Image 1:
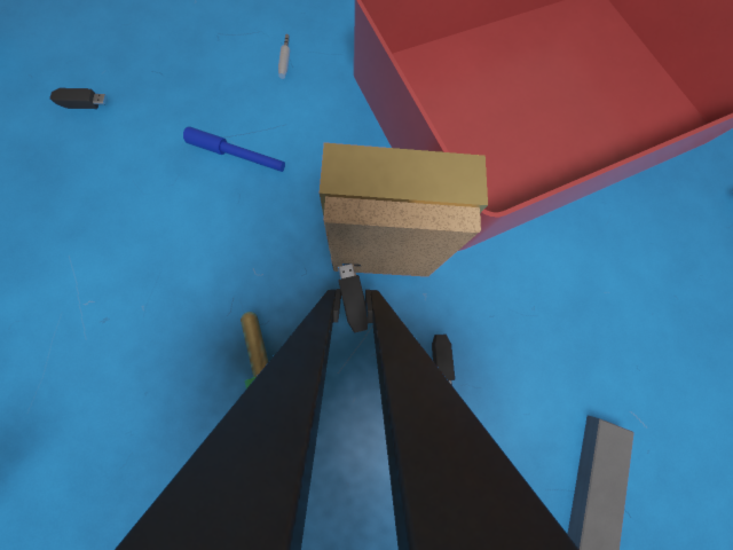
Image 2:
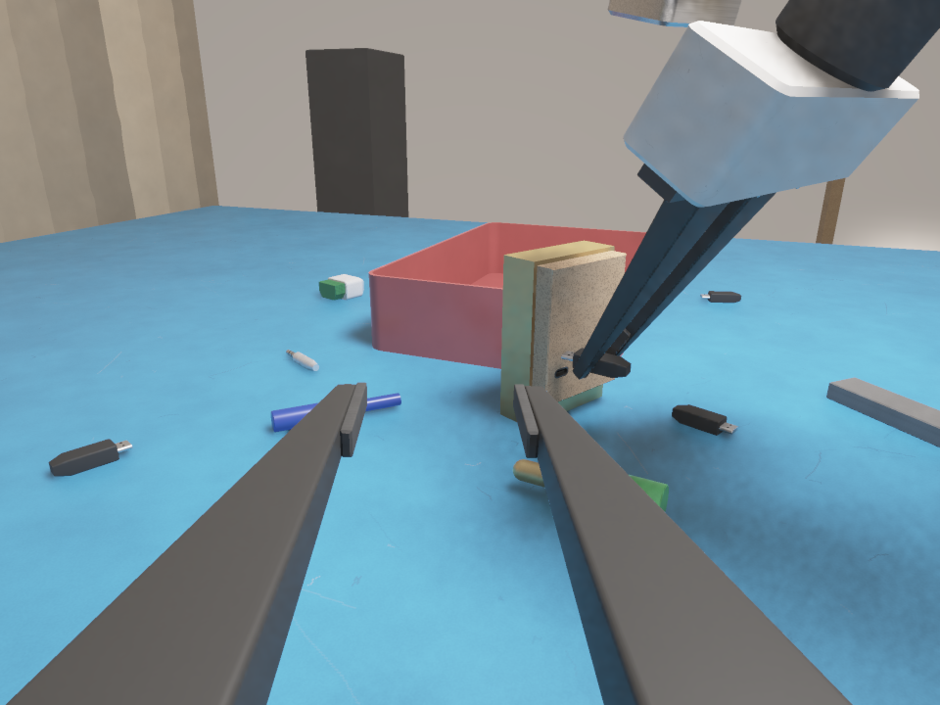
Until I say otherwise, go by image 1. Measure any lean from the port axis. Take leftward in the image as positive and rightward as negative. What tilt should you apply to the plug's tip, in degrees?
-16.1°
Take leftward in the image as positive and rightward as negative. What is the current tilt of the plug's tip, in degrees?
16.1°
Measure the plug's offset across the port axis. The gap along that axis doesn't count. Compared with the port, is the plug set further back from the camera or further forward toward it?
Further forward
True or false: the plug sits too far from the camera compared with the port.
False
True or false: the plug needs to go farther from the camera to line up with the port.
True
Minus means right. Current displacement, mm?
3.2 mm
